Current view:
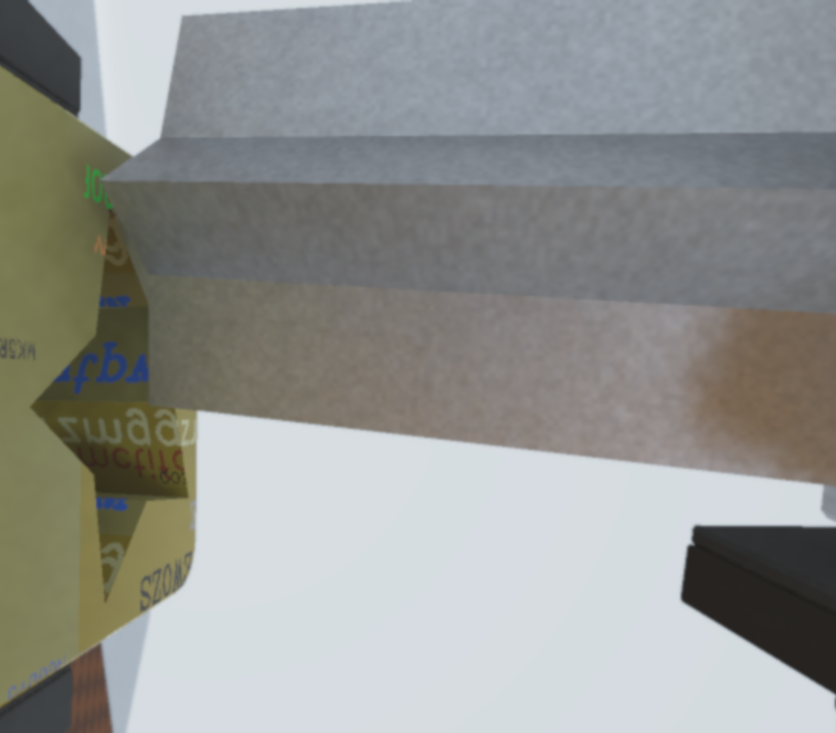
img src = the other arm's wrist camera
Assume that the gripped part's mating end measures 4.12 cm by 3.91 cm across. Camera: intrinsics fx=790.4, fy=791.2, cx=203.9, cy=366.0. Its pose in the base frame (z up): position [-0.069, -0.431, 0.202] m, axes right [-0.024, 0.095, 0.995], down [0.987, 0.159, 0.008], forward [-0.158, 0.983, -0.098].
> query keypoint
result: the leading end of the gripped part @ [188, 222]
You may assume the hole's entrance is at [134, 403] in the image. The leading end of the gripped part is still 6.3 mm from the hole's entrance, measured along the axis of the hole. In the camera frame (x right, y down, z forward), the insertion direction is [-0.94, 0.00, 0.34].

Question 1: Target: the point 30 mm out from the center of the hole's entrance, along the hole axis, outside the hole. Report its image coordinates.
[401, 408]
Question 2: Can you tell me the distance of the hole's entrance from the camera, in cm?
9.2 cm
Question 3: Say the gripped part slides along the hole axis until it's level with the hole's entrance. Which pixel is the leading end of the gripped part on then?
[137, 226]
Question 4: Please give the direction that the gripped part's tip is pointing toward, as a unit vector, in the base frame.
[-0.12, 0.23, -0.96]
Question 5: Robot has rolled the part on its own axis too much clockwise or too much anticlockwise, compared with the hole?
anticlockwise
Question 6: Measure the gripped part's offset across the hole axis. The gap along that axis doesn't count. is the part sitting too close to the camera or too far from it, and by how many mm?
too far from the camera, 2 mm
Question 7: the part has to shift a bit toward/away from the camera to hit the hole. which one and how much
toward, 2 mm
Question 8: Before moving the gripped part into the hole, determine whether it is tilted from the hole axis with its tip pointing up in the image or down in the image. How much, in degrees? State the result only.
Up, 5°
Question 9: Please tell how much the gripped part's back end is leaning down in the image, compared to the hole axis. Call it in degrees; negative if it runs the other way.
5
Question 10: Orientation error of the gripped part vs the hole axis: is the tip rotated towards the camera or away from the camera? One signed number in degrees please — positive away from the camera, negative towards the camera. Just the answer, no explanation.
1
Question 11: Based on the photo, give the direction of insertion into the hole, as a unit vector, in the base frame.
[-0.03, 0.24, -0.97]
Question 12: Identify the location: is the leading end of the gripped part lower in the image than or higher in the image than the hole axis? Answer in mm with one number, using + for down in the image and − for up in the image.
-21
